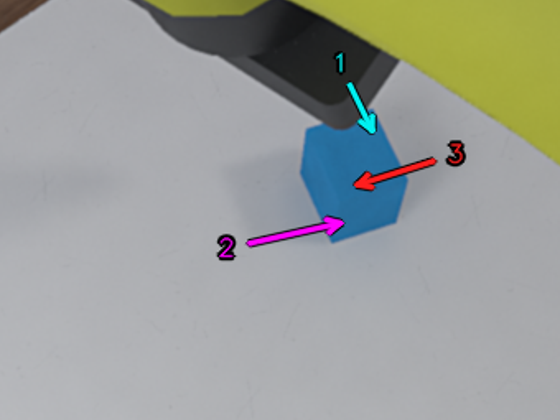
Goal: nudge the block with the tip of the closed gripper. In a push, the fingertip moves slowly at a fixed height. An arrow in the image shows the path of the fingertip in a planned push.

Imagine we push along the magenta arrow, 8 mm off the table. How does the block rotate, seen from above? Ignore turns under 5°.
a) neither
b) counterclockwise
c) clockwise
b
